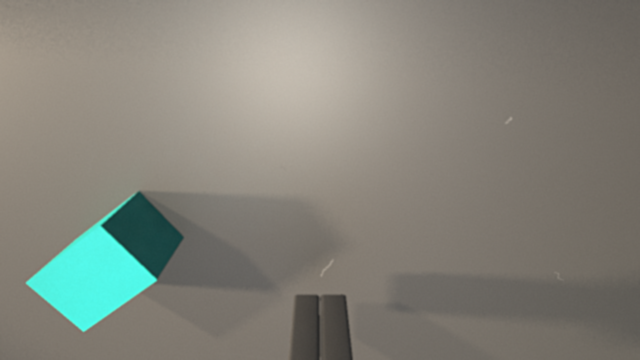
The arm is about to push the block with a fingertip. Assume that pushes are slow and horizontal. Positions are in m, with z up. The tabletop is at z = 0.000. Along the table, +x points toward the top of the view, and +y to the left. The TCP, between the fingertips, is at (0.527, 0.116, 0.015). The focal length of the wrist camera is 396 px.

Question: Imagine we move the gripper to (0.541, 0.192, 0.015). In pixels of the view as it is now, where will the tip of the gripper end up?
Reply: (74, 280)

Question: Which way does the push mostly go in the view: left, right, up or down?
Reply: left

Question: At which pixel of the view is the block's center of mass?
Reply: (112, 257)

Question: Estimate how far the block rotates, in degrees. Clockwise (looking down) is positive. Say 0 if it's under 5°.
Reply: 35

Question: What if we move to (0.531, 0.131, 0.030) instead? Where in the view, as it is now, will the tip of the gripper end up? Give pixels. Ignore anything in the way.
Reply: (267, 340)

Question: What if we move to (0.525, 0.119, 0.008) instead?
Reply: (311, 307)

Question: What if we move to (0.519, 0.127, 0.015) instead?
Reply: (286, 333)

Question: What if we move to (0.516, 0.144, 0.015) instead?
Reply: (235, 341)
